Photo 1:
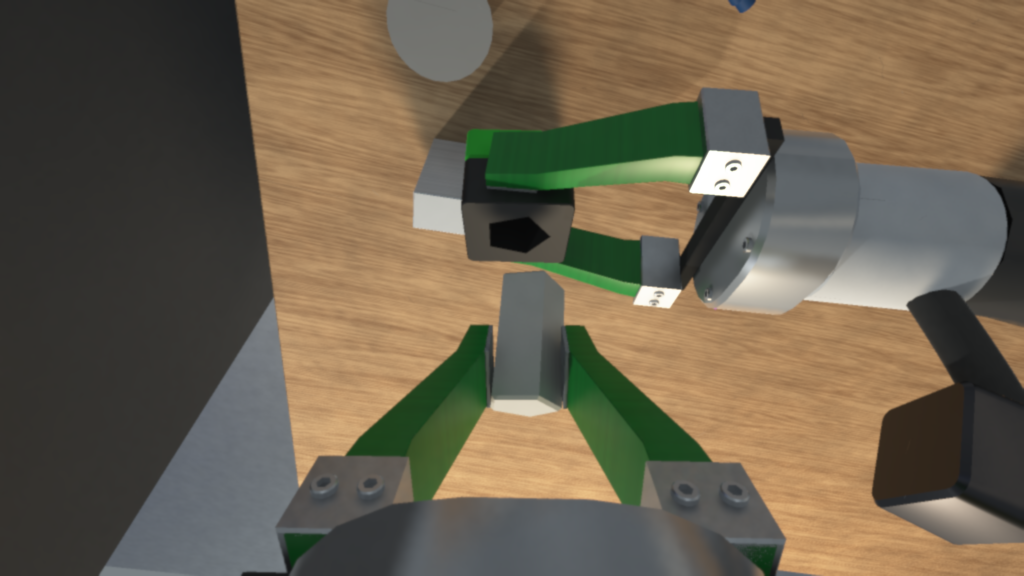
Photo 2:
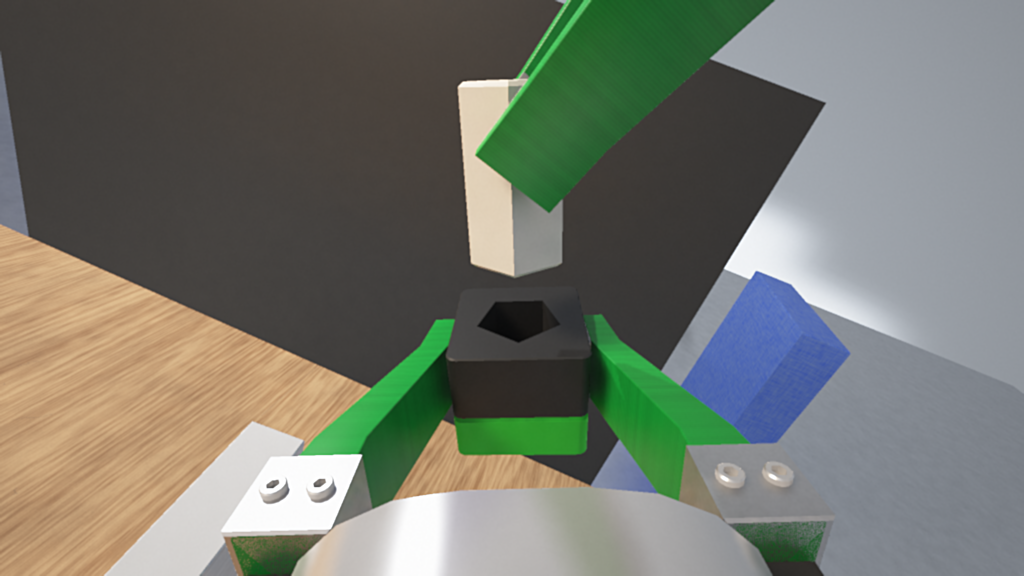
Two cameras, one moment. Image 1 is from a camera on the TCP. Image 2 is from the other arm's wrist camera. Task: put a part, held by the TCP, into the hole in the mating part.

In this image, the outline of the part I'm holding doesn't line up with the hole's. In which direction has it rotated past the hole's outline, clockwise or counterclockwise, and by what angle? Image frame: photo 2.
Clockwise, 3°.
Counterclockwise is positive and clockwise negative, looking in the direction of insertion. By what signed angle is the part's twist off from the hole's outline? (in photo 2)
-3°
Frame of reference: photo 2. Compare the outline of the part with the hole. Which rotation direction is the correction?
Counterclockwise
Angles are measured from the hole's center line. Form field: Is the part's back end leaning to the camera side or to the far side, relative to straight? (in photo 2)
The back end leans 3° to the far side.
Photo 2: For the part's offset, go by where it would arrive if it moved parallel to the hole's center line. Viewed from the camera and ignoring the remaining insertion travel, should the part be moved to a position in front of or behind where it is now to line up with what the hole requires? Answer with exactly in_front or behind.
behind
